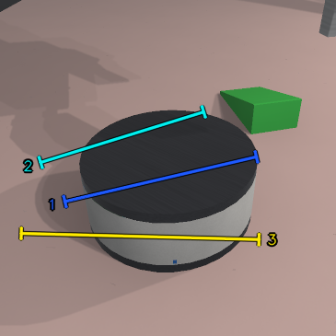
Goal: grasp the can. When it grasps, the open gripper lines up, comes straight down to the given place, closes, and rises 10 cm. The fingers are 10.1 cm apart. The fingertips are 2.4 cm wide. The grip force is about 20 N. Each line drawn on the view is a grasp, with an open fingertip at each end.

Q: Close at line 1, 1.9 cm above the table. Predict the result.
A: It's held firmly, and lifts cleanly.
